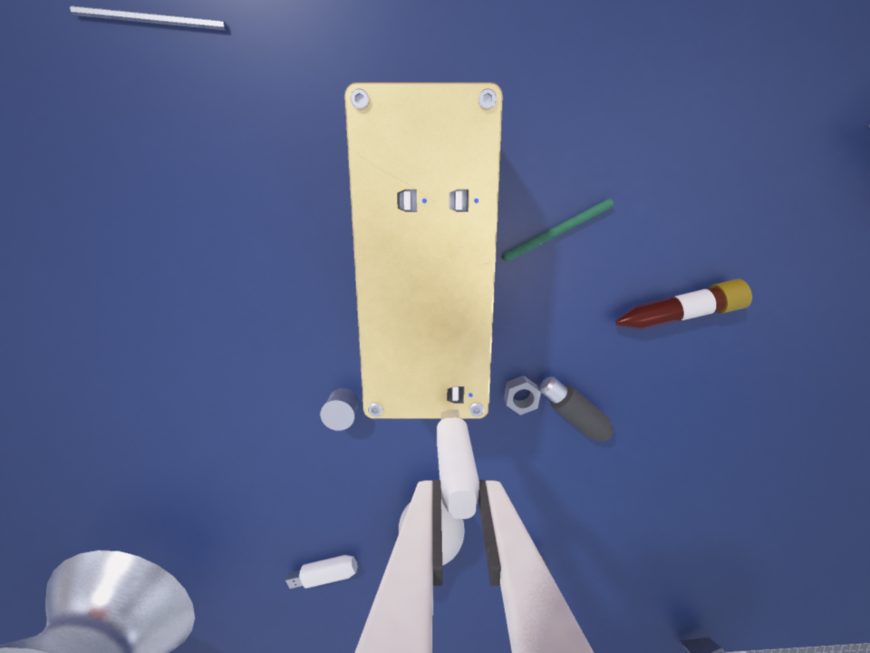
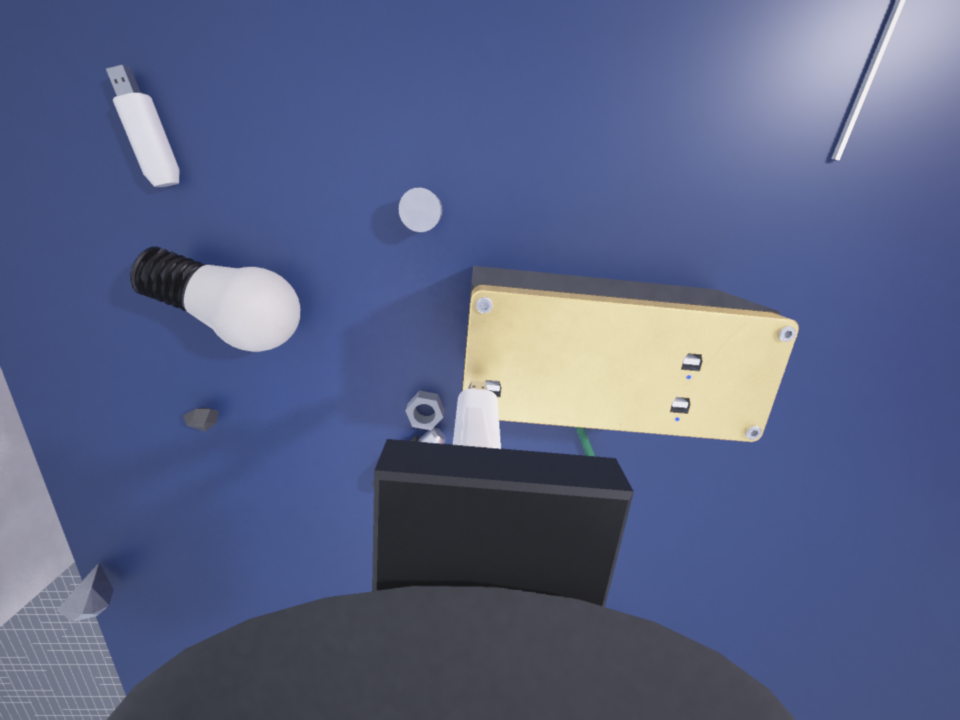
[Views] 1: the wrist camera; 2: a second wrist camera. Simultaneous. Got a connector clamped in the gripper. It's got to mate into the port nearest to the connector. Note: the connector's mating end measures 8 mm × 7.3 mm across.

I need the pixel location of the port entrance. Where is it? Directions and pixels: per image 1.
(455, 394)
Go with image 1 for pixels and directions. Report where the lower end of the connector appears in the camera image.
(449, 417)
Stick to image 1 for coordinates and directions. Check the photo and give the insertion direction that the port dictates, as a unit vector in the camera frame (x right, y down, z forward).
[0.00, -0.30, 0.95]
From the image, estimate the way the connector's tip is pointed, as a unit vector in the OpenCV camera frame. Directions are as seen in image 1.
[-0.04, -0.30, 0.95]
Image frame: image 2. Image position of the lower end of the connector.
(477, 389)
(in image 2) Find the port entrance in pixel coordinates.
(491, 388)
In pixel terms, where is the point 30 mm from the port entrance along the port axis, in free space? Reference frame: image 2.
(494, 421)
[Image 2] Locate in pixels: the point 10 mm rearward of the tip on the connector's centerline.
(477, 400)
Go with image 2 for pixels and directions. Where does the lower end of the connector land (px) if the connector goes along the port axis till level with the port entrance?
(477, 381)
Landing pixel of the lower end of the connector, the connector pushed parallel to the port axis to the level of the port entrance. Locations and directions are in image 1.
(448, 407)
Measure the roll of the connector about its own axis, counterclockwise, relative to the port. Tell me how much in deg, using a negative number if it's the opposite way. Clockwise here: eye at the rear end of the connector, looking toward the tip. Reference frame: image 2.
0
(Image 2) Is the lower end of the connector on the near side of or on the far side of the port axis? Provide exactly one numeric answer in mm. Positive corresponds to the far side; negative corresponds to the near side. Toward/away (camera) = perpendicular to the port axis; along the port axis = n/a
-3.6
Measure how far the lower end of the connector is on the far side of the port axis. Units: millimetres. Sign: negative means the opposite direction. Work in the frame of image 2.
-3.6
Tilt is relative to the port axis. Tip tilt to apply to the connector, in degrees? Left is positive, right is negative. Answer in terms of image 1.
-2°
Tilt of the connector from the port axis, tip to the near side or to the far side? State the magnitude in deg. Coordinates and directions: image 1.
0°
